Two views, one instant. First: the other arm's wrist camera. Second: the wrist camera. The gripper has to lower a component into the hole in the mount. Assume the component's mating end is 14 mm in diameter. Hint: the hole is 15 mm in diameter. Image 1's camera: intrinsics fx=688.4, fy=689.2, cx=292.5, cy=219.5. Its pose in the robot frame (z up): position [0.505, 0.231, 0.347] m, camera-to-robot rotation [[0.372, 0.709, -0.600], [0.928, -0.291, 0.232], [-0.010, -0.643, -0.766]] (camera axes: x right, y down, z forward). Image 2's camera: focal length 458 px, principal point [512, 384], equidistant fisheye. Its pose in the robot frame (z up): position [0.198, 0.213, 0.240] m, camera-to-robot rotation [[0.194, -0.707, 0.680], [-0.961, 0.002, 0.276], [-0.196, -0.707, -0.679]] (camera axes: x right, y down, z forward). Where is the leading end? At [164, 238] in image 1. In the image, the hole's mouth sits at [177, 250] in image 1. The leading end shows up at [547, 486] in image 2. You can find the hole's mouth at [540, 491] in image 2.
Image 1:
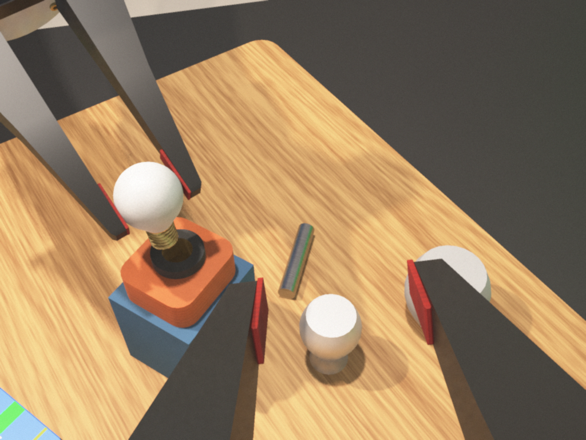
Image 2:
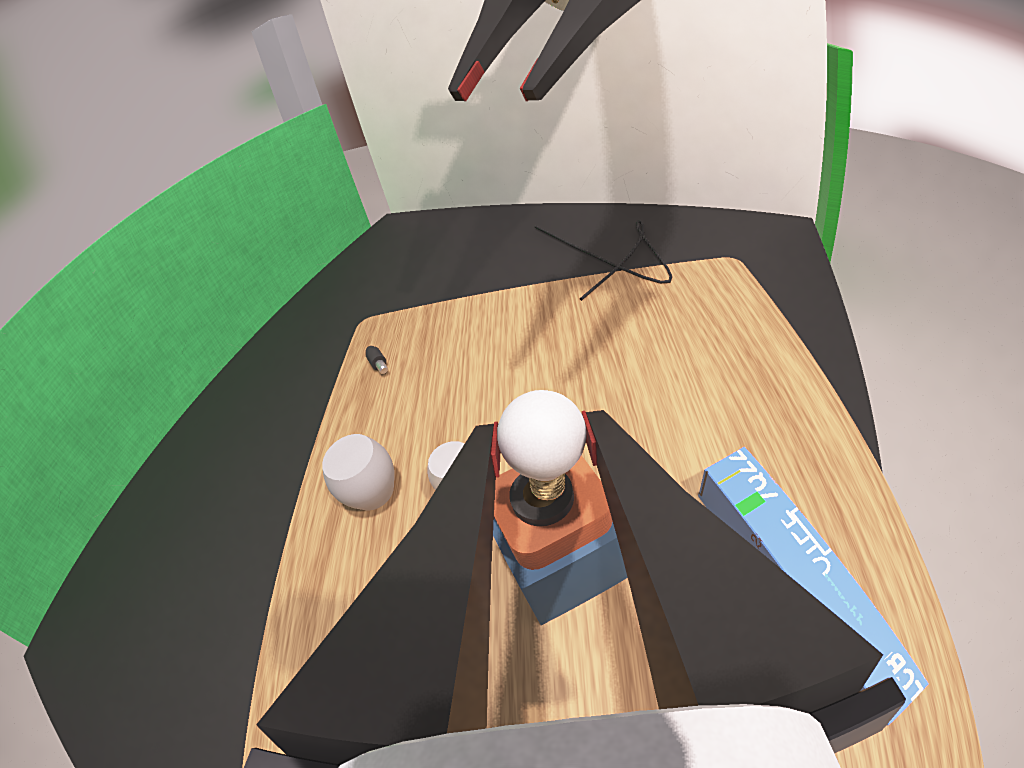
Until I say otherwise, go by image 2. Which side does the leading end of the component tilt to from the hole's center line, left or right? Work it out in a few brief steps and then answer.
Leading end at [547, 486]
30 mm back along its center line: [542, 438]
If it were straight, that would be at [535, 439]
The difference has a component of 6.4 px right
At about 2.93 px/mm, that's 6.4 / 2.93 = 2.2 mm
Its tail end leans asin(2.2 / 30) = 4° that way, so its leading end points left
Final answer: left

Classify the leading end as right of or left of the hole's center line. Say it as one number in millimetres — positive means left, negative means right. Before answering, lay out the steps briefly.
Leading end at [547, 486], hole at [540, 491]
Gap along the axis ≈ 8.3 mm
Pushed straight in, it lands at [550, 497]
Its miss has a component of 8.3 px right
Scale that way ≈ 2.45 px/mm
Offset = 8.3 / 2.45 = 3.4 mm
Final answer: -3.4

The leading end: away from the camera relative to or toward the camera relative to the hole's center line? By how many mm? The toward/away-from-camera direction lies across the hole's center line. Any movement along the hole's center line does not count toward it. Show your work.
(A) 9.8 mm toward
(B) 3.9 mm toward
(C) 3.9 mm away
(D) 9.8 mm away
Image 2: leading end at [547, 486], hole at [540, 491]
Image 1: leading end at [164, 238], hole at [177, 250]
Let g be the gap along the axis, d the offset away from image 2's camera, and s the offset to the right in image 2
s ≈ 3.4 mm
In image 2 it looks 1.3 mm out along the axis: 0.55 g + 0.84 d - 0.01 s = 1.3
In image 1 it looks 6.7 mm out along the axis: 0.62 g - 0.69 d - 0.36 s = 6.7
Solving: g = 8.4 mm, d = -3.9 mm
Final answer: B
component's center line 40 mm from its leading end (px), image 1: [144, 184]
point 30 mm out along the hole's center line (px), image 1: [168, 209]
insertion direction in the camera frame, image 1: [0.01, 0.64, 0.77]
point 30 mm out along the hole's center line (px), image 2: [528, 447]
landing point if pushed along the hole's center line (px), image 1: [166, 249]
